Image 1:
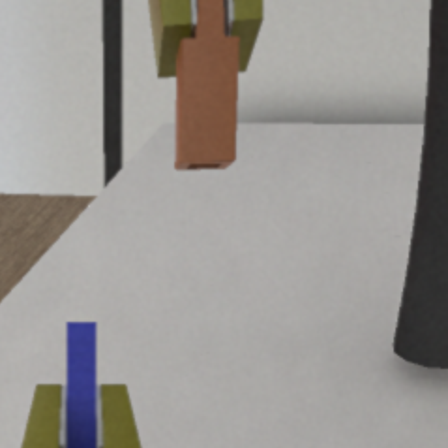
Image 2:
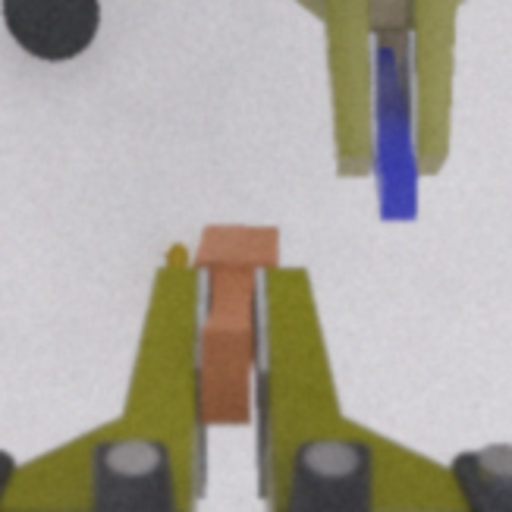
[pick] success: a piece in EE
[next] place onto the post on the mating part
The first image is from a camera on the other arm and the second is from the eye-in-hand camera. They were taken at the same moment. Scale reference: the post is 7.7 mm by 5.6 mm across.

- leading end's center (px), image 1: (203,166)
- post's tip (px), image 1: (81,325)
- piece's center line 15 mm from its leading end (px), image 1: (205,81)
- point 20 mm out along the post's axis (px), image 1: (81,225)
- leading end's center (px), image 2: (240,269)
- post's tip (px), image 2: (399,199)
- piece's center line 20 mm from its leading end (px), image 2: (235,310)
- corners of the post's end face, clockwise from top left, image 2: (381,177), (418,176), (416,220), (380,221)
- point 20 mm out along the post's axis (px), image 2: (409,263)
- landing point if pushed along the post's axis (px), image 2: (247,174)
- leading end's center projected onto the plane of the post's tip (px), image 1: (205,320)
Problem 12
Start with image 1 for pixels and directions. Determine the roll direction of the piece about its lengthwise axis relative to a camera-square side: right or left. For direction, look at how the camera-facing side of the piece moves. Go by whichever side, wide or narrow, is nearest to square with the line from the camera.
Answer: right
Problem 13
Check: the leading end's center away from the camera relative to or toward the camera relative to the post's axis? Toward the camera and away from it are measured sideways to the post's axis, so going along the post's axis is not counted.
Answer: toward
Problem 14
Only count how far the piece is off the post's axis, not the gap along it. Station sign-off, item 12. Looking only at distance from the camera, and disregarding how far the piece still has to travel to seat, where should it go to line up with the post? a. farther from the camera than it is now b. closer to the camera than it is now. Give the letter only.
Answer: a
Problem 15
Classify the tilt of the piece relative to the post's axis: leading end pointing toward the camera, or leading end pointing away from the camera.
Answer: away
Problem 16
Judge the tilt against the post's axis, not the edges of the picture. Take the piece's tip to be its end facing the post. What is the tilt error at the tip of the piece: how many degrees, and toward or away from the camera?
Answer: 16.0° away from the camera
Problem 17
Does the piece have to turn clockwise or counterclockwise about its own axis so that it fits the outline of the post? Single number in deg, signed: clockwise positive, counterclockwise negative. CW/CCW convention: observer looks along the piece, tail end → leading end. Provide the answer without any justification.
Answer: -2.4
